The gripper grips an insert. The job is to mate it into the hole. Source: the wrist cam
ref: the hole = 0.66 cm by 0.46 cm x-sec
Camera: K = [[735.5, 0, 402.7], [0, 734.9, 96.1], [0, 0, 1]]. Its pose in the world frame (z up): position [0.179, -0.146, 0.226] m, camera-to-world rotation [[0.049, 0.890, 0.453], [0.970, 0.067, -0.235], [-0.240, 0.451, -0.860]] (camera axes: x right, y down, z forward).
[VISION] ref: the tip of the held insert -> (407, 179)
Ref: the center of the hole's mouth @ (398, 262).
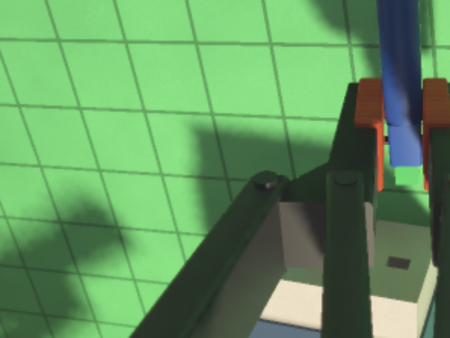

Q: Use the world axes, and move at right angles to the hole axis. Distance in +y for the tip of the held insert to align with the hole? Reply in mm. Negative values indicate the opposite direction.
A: -3

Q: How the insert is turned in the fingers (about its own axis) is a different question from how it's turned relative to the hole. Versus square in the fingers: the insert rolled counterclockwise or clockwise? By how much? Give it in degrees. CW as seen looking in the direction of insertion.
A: 0.3° counterclockwise

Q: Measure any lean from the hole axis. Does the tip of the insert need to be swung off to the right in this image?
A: No.

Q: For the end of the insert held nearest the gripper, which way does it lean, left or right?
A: left

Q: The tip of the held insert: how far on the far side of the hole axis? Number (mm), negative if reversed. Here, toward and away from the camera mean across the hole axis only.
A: -1

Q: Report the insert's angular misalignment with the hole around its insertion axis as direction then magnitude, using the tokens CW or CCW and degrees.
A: CCW 13.9

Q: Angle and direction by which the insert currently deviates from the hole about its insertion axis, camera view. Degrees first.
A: 13.9° counterclockwise

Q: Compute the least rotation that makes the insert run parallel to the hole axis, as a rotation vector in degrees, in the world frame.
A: [-1, -12, 0]

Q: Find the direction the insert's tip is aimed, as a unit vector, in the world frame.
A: [0.98, -0.06, -0.21]

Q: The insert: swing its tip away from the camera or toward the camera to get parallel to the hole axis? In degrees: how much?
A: 11.8° toward

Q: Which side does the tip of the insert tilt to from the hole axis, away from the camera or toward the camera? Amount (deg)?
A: 11.8° away

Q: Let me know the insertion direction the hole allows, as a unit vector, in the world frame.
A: [1.00, -0.05, 0.00]

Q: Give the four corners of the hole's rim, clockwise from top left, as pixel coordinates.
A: (389, 255), (411, 259), (407, 269), (384, 266)

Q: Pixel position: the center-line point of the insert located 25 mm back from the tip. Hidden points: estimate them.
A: (403, 107)

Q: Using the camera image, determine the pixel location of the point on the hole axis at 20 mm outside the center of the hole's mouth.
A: (398, 205)

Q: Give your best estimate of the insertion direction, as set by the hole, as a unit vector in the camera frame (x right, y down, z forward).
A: [0.00, 0.89, 0.46]

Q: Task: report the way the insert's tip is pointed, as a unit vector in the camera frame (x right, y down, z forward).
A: [0.04, 0.77, 0.63]

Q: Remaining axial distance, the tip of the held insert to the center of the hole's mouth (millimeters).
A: 29 mm

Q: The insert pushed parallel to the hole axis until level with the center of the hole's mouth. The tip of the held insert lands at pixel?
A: (407, 264)
